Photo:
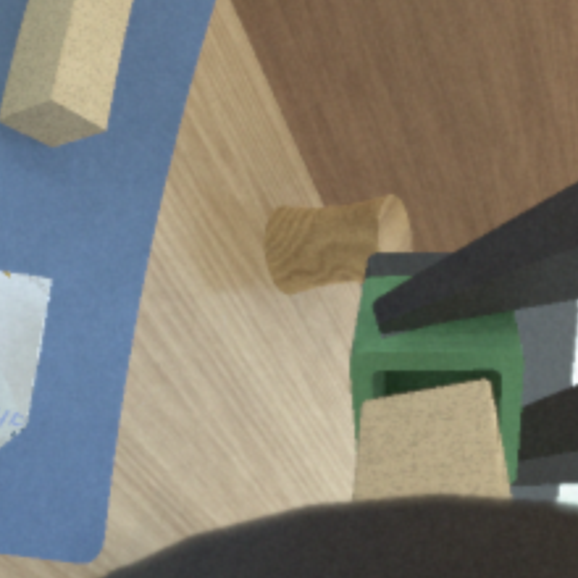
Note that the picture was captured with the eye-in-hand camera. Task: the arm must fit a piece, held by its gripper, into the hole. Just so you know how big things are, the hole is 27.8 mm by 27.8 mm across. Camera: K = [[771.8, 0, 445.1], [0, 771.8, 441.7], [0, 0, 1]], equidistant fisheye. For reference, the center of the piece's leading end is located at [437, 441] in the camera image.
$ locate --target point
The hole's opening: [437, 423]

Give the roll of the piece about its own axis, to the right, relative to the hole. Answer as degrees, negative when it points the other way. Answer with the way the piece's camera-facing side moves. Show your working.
Across its tip, its midline runs from [376, 452] to [499, 431]
Matched to the hole, that would run from [374, 442] to [500, 440]
So it's rolled about 11° to the left
Answer: -11

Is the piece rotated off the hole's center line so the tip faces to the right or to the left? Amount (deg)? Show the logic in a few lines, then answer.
Tip at [437, 441]
10 mm back along its center line: [438, 472]
If it were straight, that would be at [437, 472]
The difference has a component of 0.6 px to the right
At about 5.03 px/mm, that's 0.6 / 5.03 = 0.1 mm
Its rear end leans asin(0.1 / 10) = 1° that way, so its tip points to the left
Answer: 1° left

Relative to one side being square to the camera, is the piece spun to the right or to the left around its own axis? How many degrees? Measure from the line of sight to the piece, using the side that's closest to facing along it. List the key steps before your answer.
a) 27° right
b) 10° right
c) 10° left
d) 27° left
Across its tip, its midline runs from [376, 452] to [499, 431]
Square to the camera, that would run from [374, 443] to [500, 440]
So it's rolled about 10° to the left
Answer: c

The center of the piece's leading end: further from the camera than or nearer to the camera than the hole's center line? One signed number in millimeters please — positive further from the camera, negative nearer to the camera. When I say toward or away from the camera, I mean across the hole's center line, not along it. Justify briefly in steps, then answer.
Tip at [437, 441], hole at [437, 423]
Gap along the axis ≈ 9.5 mm
Pushed straight in, it lands at [437, 415]
Its miss has a component of 8.1 px nearer to the camera
Scale that way ≈ 3.69 px/mm
Offset = 8.1 / 3.69 = 2.2 mm
Answer: -2.2

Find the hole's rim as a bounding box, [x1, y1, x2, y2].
[370, 369, 502, 472]

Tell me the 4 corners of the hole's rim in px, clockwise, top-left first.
[370, 370], [502, 369], [497, 471], [377, 472]

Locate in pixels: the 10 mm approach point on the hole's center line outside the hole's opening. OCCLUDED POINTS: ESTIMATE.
[437, 451]

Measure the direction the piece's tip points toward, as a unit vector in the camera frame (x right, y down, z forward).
[-0.03, -0.60, 0.80]

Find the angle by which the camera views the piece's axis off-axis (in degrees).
37

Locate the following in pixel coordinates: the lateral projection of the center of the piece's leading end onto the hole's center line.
[437, 450]
